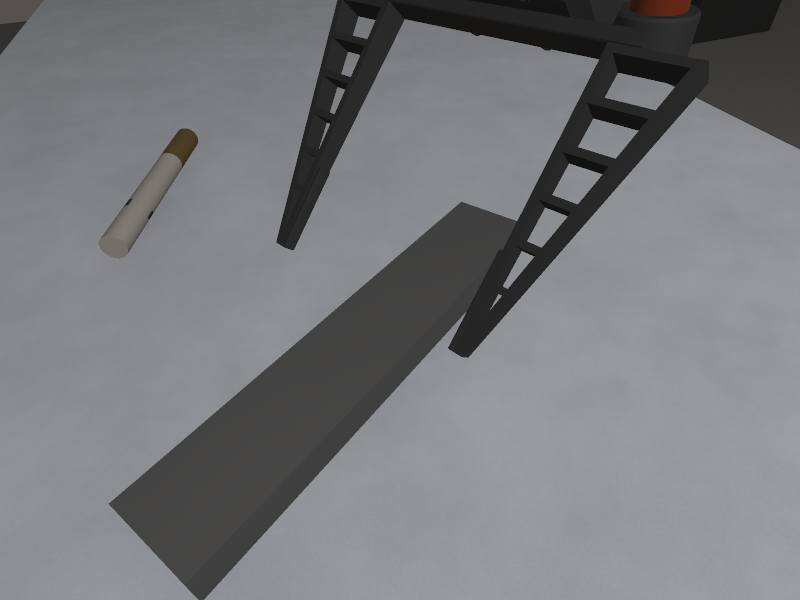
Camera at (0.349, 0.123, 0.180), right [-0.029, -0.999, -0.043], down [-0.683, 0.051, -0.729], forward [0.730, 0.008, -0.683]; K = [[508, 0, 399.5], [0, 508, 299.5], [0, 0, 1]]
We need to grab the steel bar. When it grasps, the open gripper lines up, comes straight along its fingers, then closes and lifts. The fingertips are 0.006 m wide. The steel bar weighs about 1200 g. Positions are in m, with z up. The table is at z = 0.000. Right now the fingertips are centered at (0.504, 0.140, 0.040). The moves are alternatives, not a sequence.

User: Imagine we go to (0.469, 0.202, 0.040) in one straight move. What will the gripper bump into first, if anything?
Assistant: Nothing

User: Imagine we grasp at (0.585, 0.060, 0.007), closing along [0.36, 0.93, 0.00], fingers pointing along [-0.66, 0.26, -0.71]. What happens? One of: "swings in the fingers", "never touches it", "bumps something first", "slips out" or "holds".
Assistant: slips out

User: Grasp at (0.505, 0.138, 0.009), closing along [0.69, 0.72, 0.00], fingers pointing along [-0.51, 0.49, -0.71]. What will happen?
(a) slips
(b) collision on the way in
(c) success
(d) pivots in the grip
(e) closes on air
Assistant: c
